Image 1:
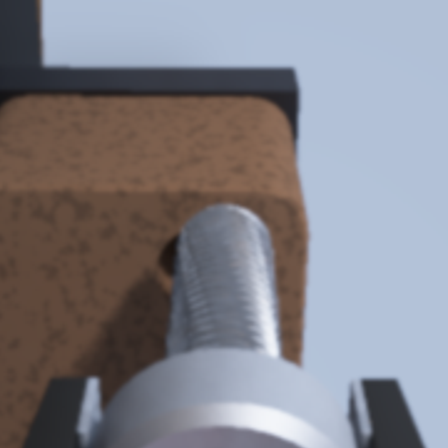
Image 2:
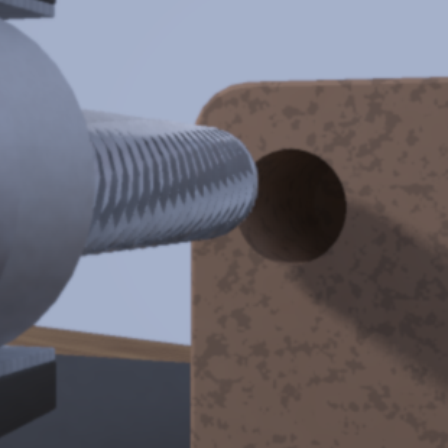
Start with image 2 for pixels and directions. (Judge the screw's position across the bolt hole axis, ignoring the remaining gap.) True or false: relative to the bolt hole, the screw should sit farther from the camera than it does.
False
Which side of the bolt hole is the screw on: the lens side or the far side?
the far side
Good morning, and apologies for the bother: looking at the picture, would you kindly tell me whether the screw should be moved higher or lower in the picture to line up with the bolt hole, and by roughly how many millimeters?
Lower, by 4.6 mm
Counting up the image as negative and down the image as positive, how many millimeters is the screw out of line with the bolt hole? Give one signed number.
-4.6 mm
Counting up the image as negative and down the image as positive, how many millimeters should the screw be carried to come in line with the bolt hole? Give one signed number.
+4.6 mm
